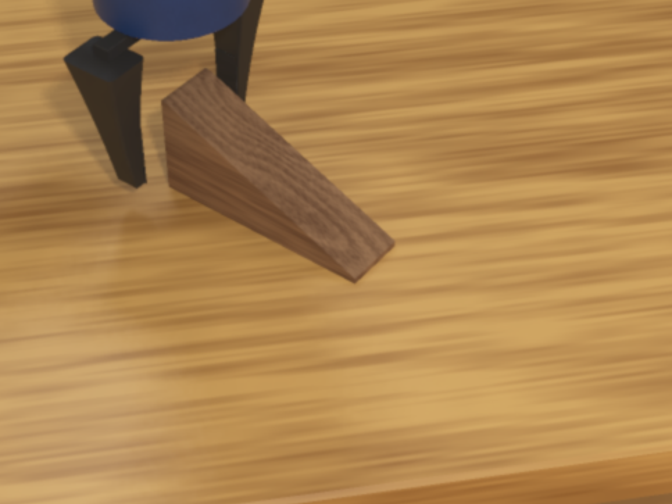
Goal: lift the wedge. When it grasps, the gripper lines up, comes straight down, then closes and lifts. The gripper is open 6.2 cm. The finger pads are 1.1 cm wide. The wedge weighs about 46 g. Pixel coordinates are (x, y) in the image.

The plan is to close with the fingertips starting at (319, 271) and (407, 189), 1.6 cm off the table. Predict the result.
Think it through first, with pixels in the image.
Way in: clear.
Between the pads: nothing. They close 0.8 cm short of it.
Answer: The fingers miss it, and close on air.
